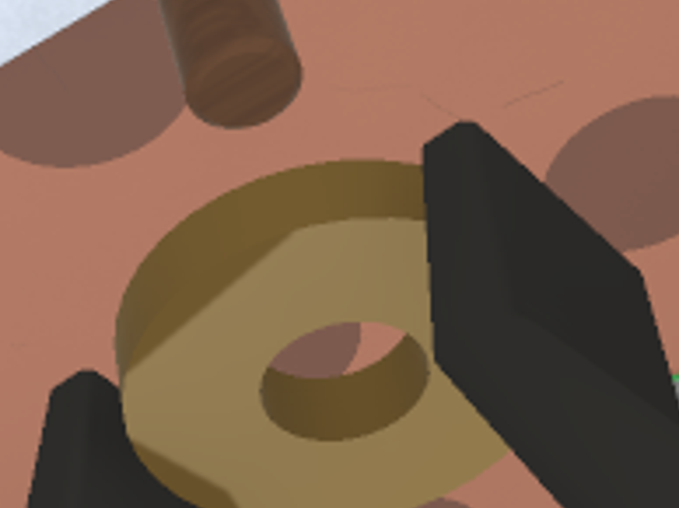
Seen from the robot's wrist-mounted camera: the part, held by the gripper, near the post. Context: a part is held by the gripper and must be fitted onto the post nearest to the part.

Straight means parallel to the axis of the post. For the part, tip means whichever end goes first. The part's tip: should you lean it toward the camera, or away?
toward
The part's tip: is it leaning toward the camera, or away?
away
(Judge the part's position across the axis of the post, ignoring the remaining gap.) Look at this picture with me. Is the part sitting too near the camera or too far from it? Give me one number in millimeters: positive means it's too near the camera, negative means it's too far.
-1 mm
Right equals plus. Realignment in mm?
-1 mm
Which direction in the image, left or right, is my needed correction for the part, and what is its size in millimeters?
Left, 1 mm
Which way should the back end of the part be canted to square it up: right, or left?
It should be canted right.
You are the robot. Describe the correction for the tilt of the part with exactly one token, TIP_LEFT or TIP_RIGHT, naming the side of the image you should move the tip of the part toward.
TIP_LEFT
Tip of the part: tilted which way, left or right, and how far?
3° to the right
